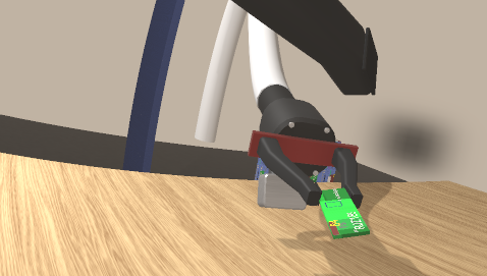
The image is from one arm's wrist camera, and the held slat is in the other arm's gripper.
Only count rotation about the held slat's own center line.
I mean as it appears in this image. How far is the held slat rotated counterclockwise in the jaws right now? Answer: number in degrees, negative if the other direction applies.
15

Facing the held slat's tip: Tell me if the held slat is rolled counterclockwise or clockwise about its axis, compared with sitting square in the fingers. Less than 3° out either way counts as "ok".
Counterclockwise
